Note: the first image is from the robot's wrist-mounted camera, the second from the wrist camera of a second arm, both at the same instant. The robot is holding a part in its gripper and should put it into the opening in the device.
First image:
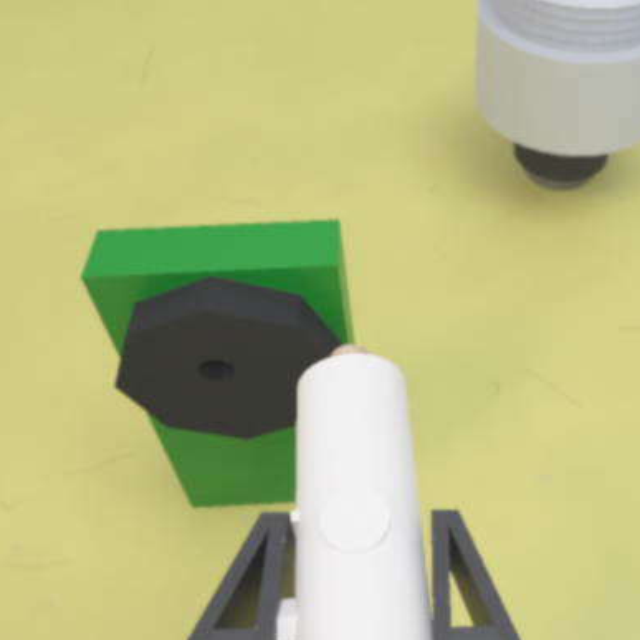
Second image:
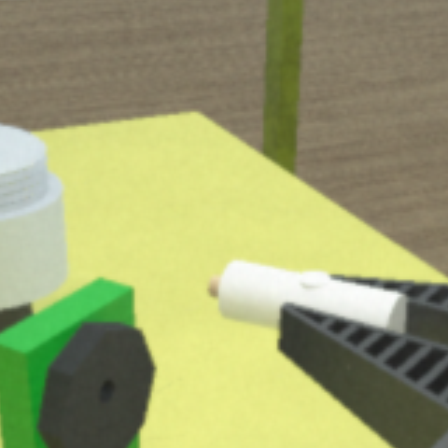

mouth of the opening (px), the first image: [216, 370]
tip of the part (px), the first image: [350, 356]
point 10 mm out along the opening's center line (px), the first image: [207, 424]
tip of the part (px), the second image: [212, 286]
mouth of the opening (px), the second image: [106, 391]
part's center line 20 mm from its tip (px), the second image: [289, 302]
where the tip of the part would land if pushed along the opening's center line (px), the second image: [163, 271]
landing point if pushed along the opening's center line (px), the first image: [351, 276]

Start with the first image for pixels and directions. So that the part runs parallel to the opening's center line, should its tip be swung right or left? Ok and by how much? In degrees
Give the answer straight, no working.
3.0° right

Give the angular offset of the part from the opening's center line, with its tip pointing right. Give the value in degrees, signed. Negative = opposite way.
-3.0

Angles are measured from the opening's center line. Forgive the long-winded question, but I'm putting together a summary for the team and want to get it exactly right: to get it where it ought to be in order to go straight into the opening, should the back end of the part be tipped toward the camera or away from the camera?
Away

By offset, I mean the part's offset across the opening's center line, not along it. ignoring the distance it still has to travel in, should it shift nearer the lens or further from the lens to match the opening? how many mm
further from the lens, 26.0 mm

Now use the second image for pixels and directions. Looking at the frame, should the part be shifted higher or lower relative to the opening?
Lower

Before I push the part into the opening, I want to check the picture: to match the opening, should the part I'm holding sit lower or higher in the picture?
lower
